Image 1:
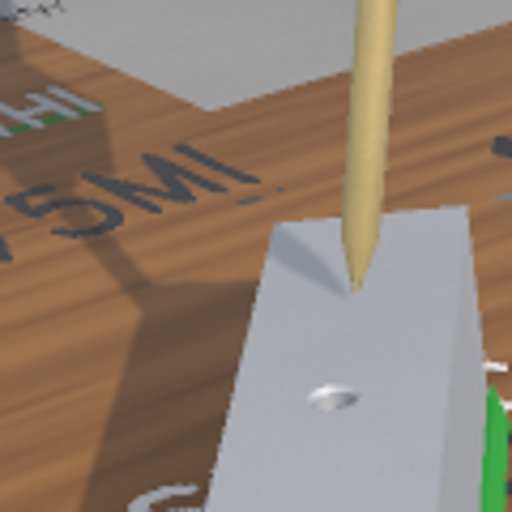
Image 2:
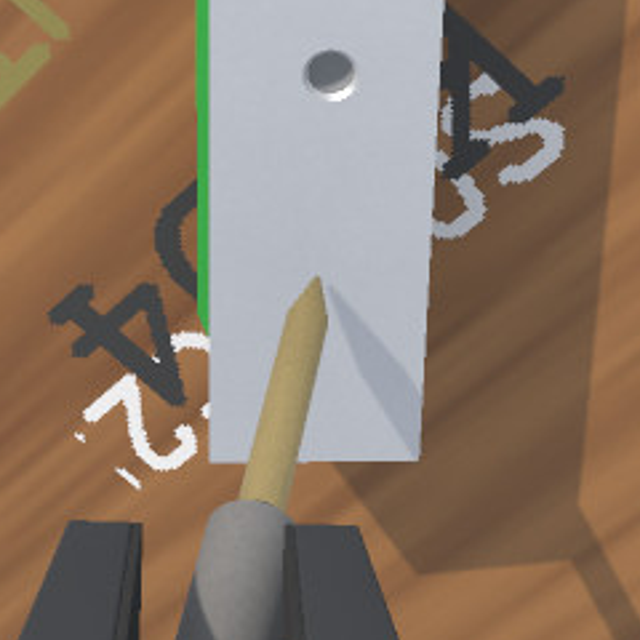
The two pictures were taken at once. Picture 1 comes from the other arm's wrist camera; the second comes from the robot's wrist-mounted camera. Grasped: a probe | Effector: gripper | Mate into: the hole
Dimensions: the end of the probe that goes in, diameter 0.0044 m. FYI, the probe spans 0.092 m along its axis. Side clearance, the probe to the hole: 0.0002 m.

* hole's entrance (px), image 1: [332, 397]
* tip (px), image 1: [355, 292]
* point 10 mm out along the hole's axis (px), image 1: [320, 312]
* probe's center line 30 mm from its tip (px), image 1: [375, 26]
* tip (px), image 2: [317, 278]
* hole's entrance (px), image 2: [331, 75]
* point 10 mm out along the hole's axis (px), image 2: [335, 122]
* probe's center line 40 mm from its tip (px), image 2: [244, 573]
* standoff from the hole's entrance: 1.3 mm
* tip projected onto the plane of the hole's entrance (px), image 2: [317, 271]
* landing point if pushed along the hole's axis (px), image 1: [357, 302]
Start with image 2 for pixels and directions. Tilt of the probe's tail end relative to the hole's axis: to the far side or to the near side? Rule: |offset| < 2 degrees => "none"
far side
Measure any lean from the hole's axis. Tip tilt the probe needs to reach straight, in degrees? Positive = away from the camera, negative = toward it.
+6°
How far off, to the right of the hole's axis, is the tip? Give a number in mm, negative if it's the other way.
-3.0
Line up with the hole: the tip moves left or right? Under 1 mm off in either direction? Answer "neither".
right
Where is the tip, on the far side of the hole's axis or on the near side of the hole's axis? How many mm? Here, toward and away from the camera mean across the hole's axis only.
far side, 23.3 mm
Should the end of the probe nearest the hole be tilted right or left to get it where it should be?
left
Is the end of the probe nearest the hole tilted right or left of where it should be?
right
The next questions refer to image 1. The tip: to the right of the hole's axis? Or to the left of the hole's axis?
right
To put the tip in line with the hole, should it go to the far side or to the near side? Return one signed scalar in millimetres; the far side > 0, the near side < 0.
-23.1
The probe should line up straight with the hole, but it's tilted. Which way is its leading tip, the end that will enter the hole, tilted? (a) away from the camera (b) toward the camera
b
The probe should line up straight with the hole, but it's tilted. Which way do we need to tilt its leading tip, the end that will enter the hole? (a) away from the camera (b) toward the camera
a
